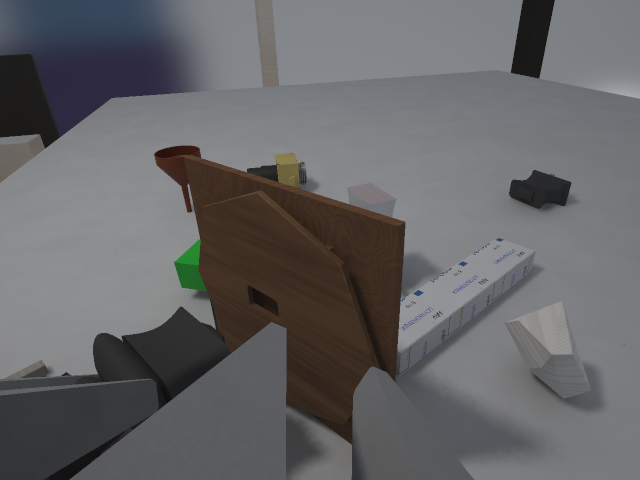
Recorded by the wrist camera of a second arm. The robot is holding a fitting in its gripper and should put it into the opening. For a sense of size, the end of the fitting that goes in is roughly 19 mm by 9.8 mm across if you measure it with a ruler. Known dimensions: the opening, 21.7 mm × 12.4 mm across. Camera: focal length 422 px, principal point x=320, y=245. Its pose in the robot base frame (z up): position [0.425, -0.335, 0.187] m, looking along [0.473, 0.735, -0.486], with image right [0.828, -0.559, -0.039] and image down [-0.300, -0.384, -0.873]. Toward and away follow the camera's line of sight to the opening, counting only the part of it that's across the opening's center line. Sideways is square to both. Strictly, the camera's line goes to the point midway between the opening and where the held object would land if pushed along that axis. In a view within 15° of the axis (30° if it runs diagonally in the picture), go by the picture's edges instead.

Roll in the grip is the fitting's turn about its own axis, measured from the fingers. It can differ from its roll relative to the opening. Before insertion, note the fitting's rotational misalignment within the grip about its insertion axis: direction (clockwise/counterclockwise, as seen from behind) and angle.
Clockwise, 31°
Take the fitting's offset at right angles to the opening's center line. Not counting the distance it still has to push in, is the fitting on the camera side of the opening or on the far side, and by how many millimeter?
On the far side, 2 mm.
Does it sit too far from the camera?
Yes.
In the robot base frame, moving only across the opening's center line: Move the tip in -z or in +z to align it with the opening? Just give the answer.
+z
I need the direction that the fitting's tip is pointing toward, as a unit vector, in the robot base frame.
[0.98, 0.19, 0.00]
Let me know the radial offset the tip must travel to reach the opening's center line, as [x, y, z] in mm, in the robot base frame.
[0.1, -0.6, 2.8]
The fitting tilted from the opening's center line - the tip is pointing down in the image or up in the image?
down
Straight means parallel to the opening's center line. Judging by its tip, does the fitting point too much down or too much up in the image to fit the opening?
down
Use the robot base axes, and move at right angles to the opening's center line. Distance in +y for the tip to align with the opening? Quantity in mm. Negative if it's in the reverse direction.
-1
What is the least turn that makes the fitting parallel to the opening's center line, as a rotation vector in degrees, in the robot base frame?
[0, 0, 3]
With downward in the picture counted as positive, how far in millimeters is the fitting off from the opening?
+2 mm
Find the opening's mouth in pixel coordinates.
x=262, y=303
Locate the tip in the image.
x=218, y=335
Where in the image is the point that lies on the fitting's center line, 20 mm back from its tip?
x=176, y=359
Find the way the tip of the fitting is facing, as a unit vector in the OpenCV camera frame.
[0.71, -0.37, 0.60]
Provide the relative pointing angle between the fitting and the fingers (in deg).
19°
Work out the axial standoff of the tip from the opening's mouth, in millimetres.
26 mm
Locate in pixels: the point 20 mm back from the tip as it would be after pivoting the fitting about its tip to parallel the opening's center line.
x=177, y=360
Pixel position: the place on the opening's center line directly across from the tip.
x=217, y=330
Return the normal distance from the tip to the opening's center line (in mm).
3 mm
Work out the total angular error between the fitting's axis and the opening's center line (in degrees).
3°
